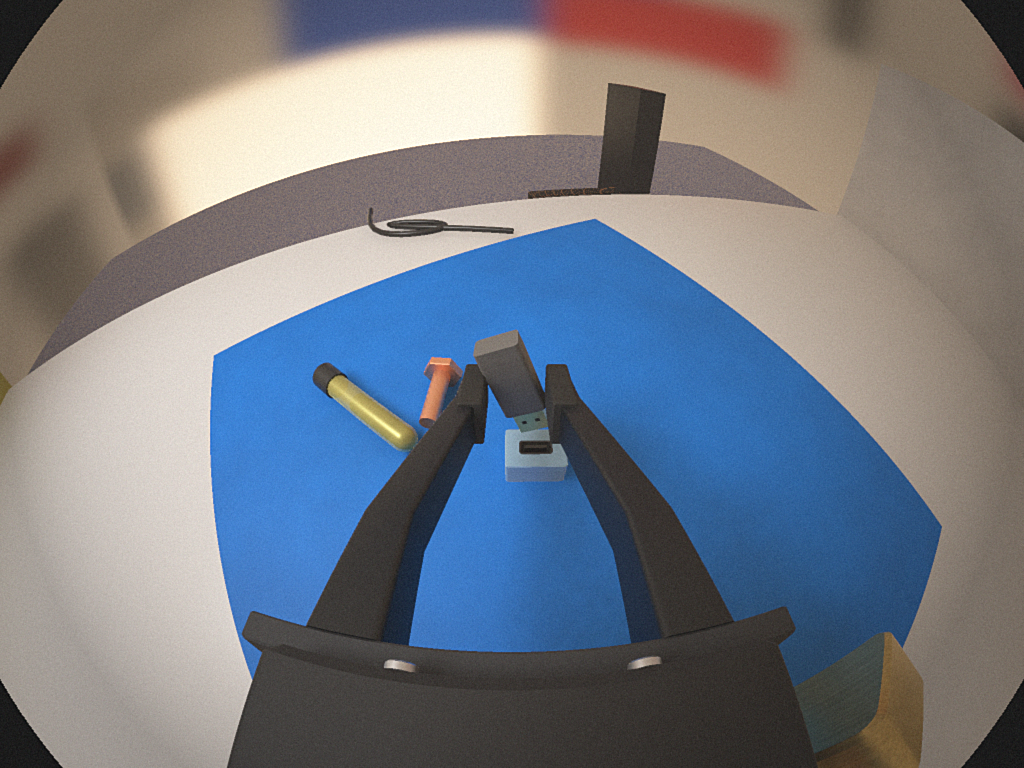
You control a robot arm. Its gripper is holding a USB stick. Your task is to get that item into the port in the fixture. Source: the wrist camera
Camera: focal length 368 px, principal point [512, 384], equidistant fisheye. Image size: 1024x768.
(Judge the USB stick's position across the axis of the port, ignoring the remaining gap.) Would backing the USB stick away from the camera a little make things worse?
Yes

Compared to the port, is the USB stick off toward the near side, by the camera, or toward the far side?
Toward the far side, 2.1 mm.

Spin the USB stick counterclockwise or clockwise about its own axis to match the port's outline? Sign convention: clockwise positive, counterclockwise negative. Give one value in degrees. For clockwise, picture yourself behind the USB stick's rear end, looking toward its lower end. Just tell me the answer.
0

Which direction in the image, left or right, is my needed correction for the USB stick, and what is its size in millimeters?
Right, 1.2 mm

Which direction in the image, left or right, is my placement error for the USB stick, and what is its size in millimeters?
Left, 1.2 mm

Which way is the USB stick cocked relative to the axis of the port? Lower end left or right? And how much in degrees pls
21° right

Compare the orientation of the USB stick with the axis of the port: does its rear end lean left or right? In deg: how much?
21° left

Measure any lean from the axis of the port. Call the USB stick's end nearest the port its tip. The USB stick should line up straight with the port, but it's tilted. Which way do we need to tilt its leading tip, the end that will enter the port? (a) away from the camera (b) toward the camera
a

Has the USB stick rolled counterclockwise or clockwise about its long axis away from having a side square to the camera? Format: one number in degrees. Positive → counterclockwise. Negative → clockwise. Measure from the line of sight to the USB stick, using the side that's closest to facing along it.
-18

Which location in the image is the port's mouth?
[535, 447]

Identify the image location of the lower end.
[535, 425]

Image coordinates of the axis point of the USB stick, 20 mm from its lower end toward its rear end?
[518, 391]

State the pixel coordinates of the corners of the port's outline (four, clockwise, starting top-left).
[520, 442], [550, 441], [551, 452], [521, 452]

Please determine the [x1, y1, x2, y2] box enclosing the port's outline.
[520, 441, 551, 452]

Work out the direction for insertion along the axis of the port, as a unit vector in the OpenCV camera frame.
[0.00, 0.65, 0.76]

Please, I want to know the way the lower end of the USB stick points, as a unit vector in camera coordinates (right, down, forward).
[0.34, 0.70, 0.62]

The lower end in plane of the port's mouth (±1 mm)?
No

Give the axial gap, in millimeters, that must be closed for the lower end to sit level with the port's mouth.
13.1 mm

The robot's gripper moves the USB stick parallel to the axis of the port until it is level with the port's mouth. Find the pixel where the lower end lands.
[533, 443]

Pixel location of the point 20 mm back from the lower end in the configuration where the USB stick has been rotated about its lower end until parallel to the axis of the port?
[538, 394]
